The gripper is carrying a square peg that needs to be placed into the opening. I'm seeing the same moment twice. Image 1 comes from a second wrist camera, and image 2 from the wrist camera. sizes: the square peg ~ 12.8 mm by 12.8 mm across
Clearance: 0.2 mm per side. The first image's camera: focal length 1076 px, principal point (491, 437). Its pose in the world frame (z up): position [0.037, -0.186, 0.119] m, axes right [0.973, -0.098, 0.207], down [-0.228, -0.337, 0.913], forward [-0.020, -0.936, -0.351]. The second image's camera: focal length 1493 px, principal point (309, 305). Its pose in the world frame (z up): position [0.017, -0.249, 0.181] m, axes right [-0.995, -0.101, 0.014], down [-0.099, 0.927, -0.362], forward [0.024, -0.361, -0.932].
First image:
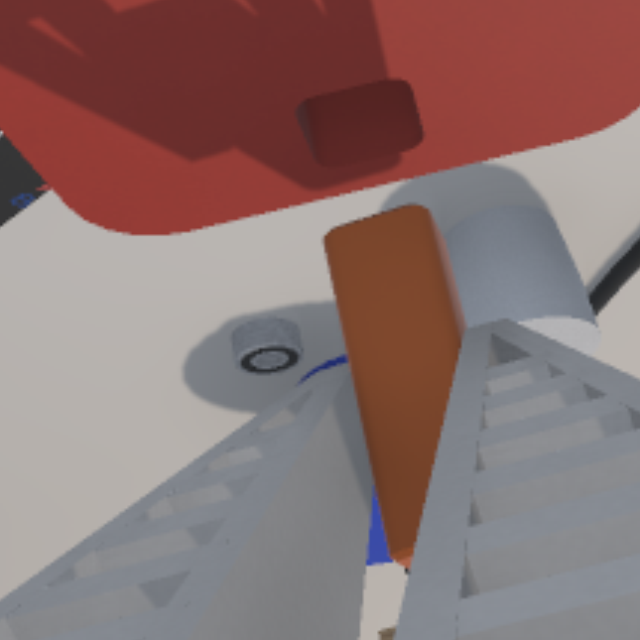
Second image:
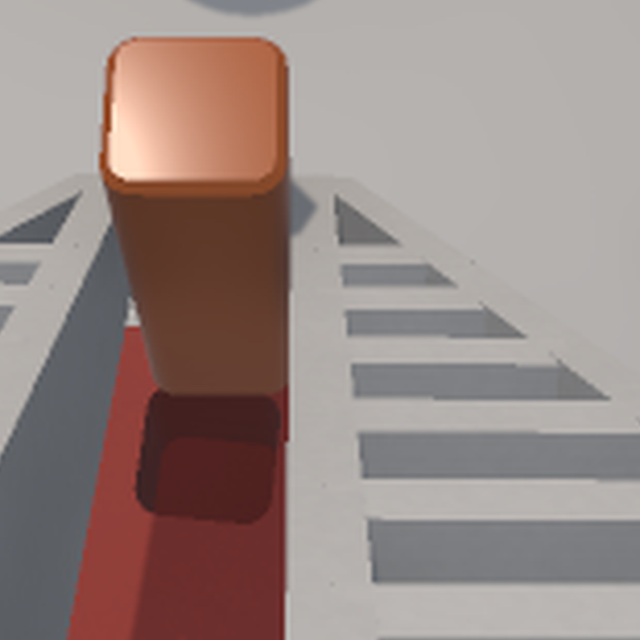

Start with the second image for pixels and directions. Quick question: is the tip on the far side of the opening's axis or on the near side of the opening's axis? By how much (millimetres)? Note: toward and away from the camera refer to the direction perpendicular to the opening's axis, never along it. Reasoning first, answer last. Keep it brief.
The second image: tip at (223, 333), opening at (208, 453)
The first image: tip at (384, 237), opening at (361, 125)
Let g be the gap along the axis, d the offset away from the second image's camera, and s the offset to the right in the second image
s ≈ 3.0 mm
In the second image it looks 10.6 mm out along the axis: 0.27 g + 0.96 d - 0.04 s = 10.6
In the first image it looks 12.9 mm out along the axis: 0.79 g + 0.57 d + 0.21 s = 12.9
Solving: g = 9.4 mm, d = 8.5 mm
Answer: 8.5 mm to the far side
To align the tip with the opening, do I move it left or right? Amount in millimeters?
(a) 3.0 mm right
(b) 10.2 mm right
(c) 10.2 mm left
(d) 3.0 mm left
d
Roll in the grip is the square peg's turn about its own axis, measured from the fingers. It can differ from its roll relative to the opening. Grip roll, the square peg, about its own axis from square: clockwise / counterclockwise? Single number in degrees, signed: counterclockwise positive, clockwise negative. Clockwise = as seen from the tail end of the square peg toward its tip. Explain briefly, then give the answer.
Across its tip, its midline runs from (162, 332) to (284, 333)
Square in the fingers, that would run from (162, 333) to (285, 333)
So it's rolled about 0°
Answer: 0
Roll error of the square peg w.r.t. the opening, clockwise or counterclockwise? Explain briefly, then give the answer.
Across its tip, its midline runs from (162, 332) to (284, 333)
Matched to the opening, that would run from (163, 327) to (284, 338)
So it's rolled about 6° counterclockwise
Answer: Counterclockwise
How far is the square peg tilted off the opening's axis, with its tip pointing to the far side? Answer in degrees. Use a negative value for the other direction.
-3
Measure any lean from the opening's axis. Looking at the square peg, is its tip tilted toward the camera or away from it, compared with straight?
toward
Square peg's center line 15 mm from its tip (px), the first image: (411, 352)
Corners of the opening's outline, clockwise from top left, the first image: (289, 102), (408, 73), (427, 146), (319, 172)
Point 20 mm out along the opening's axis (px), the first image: (392, 278)
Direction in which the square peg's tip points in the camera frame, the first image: [-0.23, -0.93, 0.30]
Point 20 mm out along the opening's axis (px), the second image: (196, 388)
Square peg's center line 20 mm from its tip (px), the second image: (210, 234)
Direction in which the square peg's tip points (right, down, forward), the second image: [0.00, 0.41, 0.91]
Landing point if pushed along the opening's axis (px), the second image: (227, 365)
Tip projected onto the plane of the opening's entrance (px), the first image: (371, 172)
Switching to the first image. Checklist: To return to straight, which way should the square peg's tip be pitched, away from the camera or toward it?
The tip should be pitched 3° away from the camera.
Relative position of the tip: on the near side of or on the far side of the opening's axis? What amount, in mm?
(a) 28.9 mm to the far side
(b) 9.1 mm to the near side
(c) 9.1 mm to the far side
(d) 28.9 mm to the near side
c
